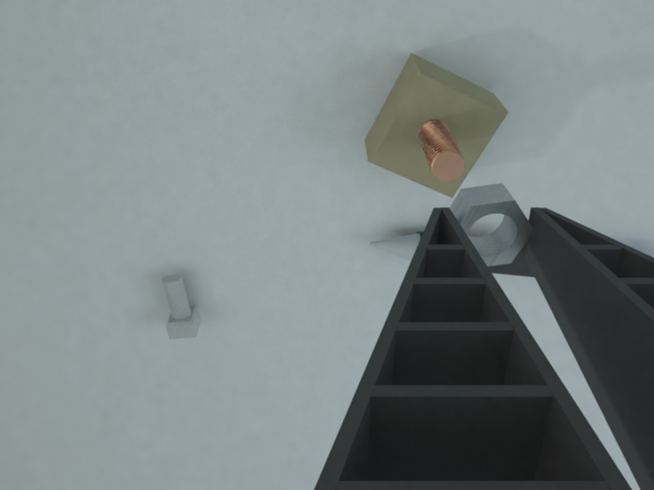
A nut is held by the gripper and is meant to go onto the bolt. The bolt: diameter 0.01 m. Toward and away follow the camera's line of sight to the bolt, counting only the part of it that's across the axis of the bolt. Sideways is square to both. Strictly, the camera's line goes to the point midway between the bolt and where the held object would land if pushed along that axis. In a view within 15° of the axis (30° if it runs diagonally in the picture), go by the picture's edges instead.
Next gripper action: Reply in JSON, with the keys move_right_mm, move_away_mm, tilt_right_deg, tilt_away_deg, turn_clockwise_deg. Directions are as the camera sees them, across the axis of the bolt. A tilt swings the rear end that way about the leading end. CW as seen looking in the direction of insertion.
{"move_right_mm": -2.2, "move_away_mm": 3.6, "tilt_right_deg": -3, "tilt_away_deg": -1, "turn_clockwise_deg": 0}
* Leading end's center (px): (480, 216)
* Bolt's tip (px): (448, 167)
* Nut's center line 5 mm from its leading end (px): (487, 227)
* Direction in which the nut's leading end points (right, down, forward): [-0.06, -0.53, 0.85]
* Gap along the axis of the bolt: 35.6 mm
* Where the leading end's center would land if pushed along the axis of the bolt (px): (451, 153)
